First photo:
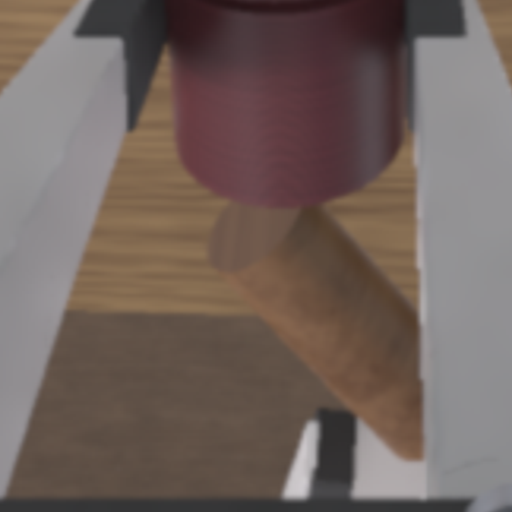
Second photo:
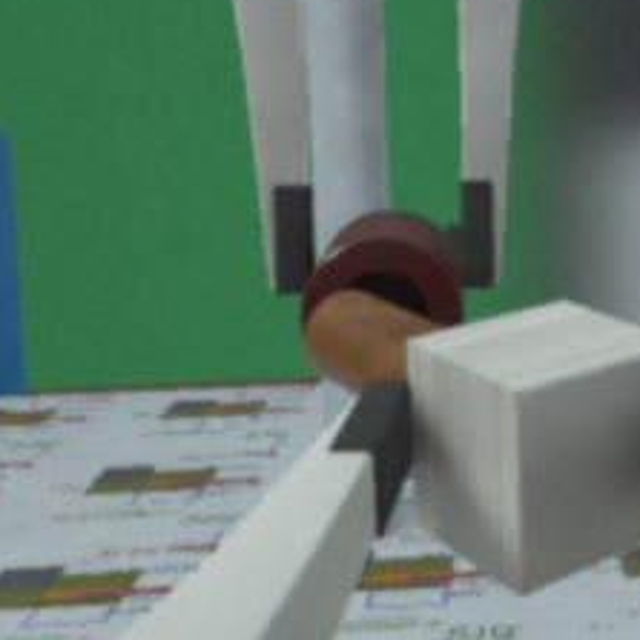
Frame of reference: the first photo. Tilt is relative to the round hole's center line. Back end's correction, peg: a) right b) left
b

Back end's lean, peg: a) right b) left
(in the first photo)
a

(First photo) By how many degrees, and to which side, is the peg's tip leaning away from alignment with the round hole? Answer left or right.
33.5 degrees, left

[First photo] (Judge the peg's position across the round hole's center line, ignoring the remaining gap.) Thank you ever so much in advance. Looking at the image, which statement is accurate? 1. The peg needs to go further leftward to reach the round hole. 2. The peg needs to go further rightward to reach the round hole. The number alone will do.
2

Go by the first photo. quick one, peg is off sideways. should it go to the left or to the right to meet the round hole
to the right
